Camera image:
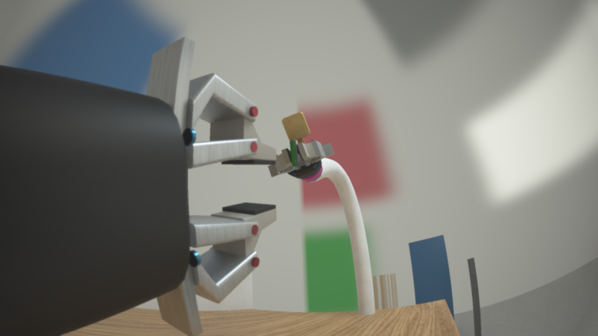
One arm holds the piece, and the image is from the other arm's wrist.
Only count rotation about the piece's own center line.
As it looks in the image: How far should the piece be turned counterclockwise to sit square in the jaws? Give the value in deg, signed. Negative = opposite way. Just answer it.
+15.4
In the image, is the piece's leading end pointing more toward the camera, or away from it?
toward
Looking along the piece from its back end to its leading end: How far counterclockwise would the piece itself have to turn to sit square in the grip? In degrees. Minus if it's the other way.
-15.4
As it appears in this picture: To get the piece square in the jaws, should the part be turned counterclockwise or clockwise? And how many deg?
counterclockwise, 15.4 degrees
